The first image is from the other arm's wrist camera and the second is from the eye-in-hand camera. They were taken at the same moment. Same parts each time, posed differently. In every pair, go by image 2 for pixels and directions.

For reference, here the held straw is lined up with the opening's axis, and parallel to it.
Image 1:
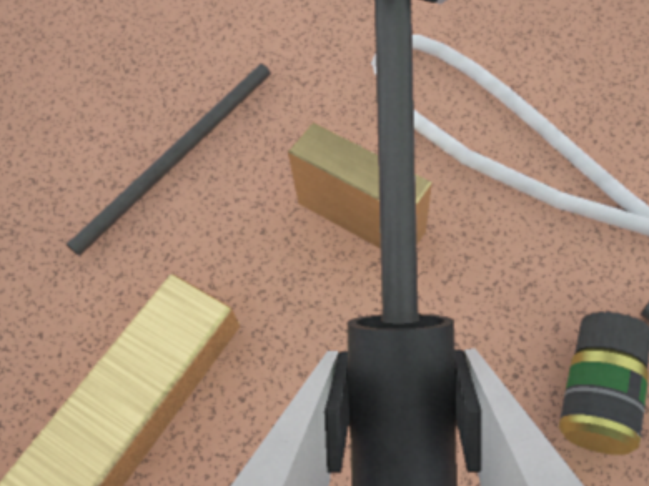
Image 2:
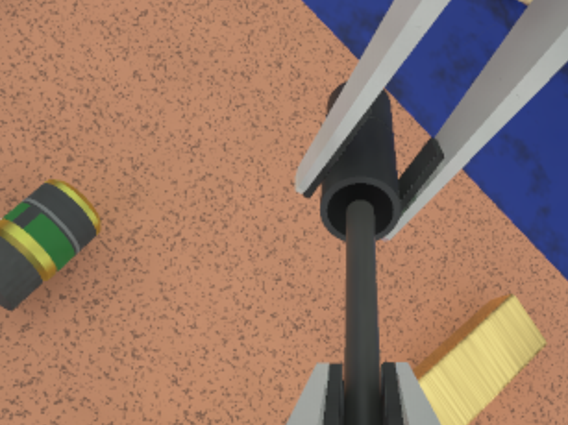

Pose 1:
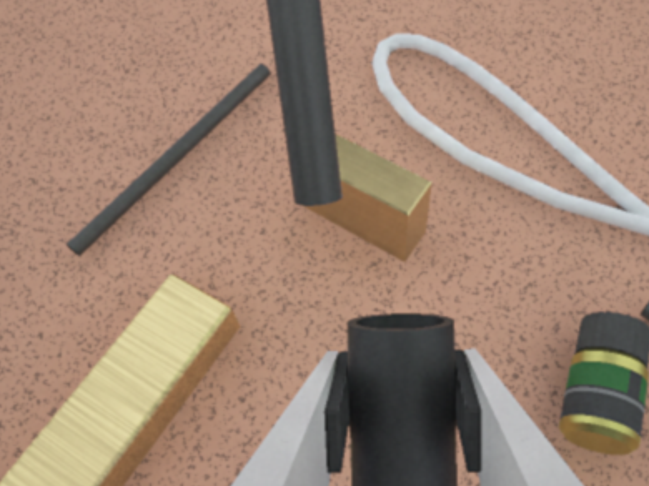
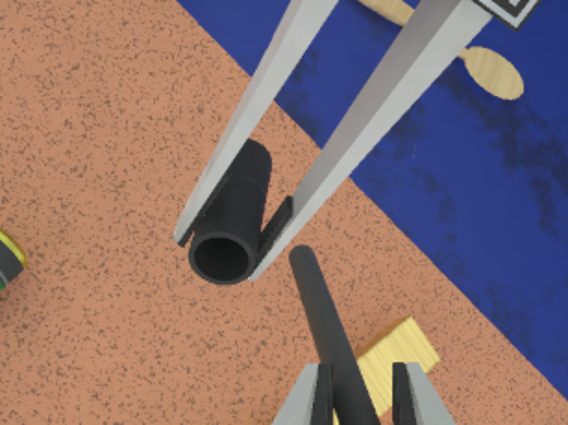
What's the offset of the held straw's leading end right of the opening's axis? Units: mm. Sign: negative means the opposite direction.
20.5
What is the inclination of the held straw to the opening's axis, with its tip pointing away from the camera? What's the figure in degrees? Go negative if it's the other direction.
14
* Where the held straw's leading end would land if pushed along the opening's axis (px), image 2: [306, 208]
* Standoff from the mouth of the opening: 21.3 mm

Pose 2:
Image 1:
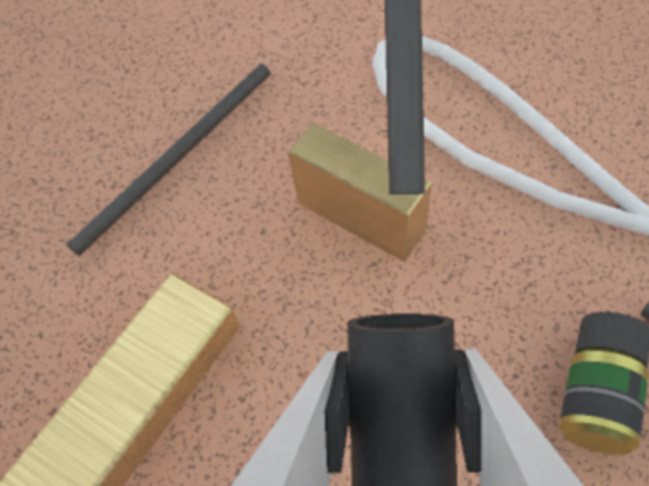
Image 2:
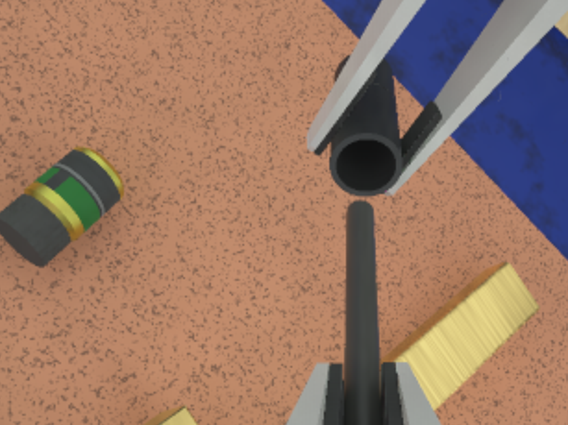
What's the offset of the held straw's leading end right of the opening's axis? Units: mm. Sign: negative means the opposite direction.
-1.7
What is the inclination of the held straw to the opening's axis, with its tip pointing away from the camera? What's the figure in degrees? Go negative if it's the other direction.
0
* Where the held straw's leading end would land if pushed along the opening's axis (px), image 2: [359, 164]
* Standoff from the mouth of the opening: 22.5 mm
